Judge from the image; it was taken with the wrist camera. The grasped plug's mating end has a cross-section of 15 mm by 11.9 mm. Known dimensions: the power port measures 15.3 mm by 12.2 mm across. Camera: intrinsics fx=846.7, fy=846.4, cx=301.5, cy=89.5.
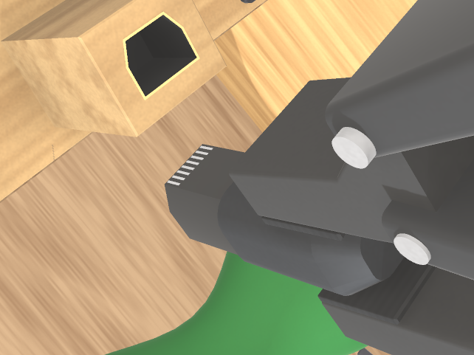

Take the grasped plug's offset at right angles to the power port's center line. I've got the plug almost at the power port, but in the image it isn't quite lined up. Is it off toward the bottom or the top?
bottom
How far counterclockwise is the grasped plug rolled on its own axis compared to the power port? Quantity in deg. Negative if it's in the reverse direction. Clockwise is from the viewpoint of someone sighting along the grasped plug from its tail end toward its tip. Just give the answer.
6.9
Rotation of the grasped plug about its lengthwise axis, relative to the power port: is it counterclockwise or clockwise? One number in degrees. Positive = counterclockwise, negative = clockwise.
6.9
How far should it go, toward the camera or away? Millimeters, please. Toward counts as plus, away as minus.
-3.9 mm
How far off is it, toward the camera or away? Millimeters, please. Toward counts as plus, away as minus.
+3.9 mm
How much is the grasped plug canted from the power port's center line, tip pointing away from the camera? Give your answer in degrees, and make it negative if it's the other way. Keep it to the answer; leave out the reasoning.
-2.5
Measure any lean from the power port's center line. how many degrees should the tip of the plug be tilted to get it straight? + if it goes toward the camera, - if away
-2.5°
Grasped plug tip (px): [199, 186]
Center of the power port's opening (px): [158, 52]
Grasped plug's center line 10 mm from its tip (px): [233, 195]
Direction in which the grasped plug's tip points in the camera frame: [-0.69, -0.07, 0.72]
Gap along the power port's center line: 24.7 mm
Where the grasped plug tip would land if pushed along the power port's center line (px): [131, 173]
